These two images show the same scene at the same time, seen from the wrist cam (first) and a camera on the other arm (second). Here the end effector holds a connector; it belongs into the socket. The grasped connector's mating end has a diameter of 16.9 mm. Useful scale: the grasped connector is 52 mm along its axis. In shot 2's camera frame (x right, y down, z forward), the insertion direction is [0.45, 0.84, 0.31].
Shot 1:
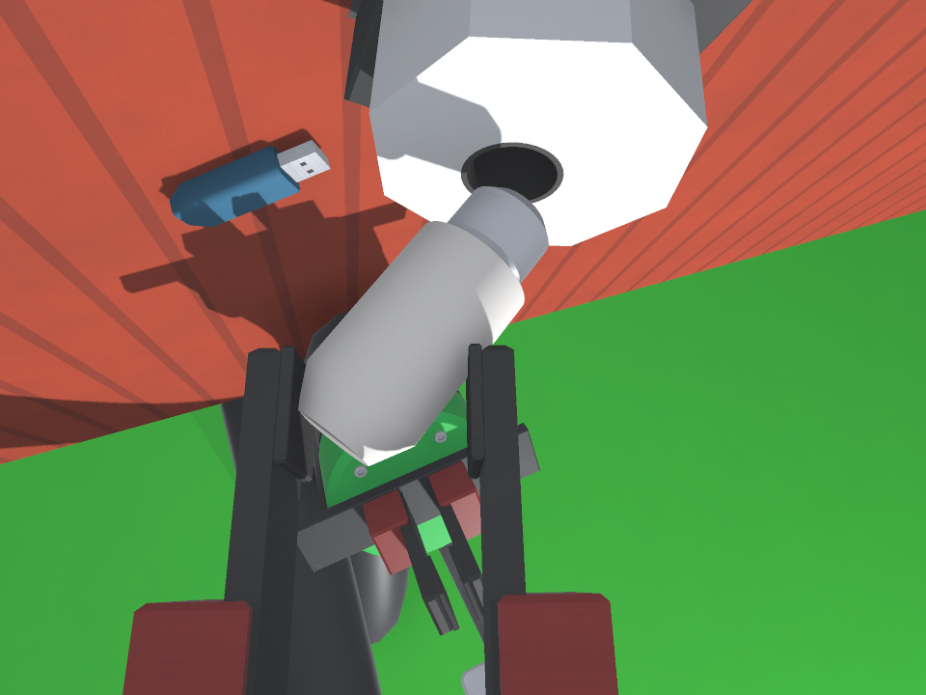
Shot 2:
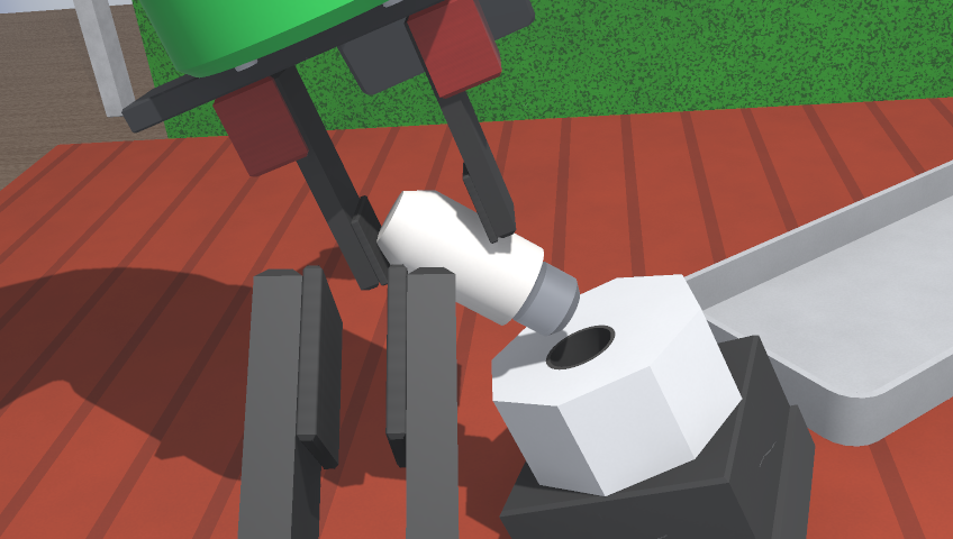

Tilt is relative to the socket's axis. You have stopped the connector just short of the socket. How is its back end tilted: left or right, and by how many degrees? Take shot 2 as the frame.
Left, 33.5°
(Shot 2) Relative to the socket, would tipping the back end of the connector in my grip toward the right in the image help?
Yes
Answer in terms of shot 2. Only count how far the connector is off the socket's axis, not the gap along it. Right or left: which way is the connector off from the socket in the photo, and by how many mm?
Right, 1.3 mm
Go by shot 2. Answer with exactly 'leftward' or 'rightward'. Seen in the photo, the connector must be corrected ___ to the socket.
leftward
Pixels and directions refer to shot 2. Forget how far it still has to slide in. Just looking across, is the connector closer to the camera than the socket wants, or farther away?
farther away
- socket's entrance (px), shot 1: (511, 176)
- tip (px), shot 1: (517, 212)
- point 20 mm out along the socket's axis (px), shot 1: (509, 268)
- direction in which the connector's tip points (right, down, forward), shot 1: [0.59, -0.75, 0.28]
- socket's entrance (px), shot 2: (580, 347)
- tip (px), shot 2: (567, 311)
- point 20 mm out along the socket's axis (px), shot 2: (547, 282)
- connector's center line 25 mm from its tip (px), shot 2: (483, 266)
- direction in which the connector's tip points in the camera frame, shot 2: [0.87, 0.46, 0.19]
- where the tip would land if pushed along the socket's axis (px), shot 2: (582, 341)
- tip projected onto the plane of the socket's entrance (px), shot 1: (518, 168)
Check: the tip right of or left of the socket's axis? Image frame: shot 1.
right
